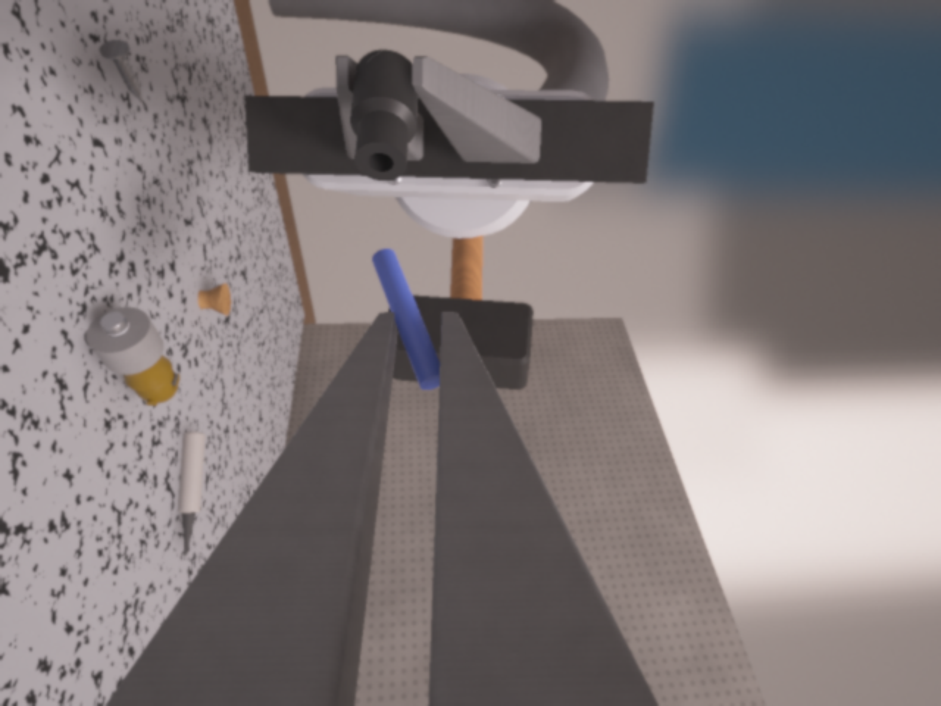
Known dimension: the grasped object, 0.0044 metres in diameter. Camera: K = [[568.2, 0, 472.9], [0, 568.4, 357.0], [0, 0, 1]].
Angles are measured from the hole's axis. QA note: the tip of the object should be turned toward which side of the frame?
Right
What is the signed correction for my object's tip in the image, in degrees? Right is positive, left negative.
19.2°
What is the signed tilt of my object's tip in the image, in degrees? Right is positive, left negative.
-19.2°
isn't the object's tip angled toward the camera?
no
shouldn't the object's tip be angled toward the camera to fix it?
yes
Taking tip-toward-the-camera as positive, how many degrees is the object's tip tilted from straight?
-7.4 degrees
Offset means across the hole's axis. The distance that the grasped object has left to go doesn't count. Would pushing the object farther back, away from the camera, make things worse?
Yes
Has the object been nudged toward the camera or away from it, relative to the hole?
Away from it
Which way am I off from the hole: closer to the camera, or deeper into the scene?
Deeper into the scene.
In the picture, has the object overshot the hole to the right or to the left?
It has overshot to the right.
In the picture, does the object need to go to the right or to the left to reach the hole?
It needs to go to the left.
